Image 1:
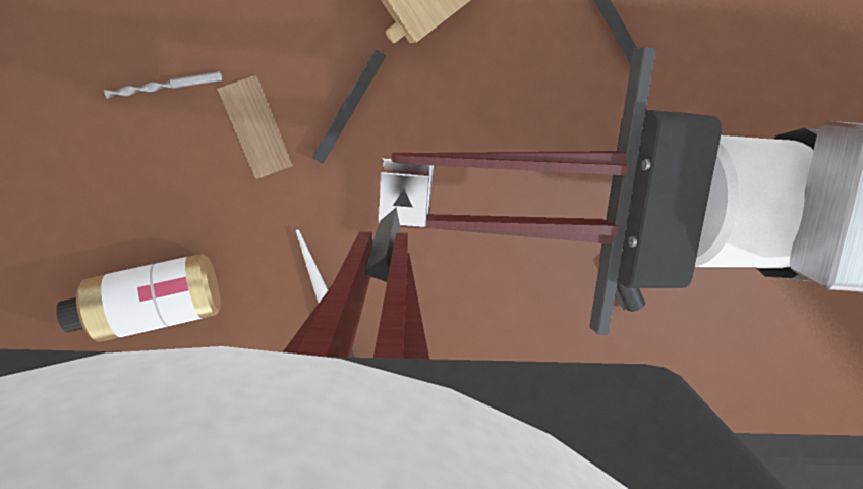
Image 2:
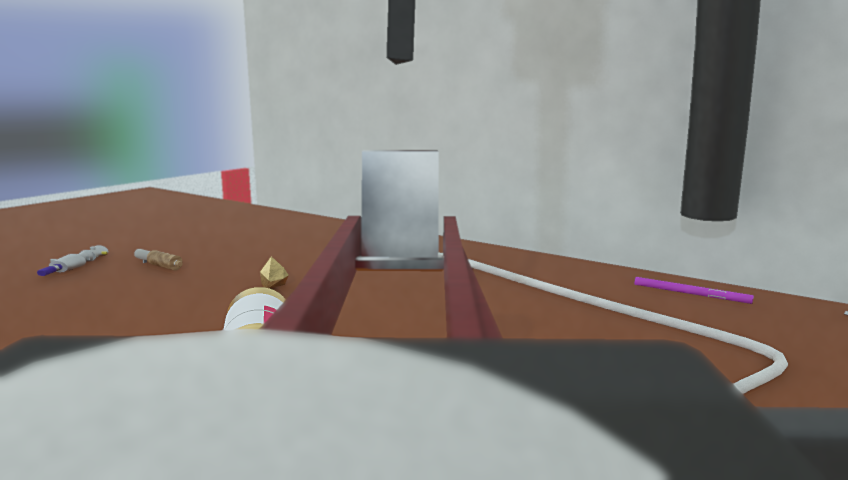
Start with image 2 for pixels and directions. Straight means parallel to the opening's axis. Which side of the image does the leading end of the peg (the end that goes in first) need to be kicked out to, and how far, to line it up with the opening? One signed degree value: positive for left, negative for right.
-1.8°
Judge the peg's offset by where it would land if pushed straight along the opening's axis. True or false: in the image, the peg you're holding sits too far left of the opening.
True
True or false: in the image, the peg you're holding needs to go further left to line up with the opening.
False
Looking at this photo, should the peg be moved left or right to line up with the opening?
It should be moved right.
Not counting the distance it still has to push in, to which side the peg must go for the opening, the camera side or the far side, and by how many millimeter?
To the camera side, 2.6 mm.
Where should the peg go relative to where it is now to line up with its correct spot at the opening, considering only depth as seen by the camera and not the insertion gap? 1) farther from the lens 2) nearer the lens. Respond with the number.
2
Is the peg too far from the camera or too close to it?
Too far from the camera, by 2.6 mm.
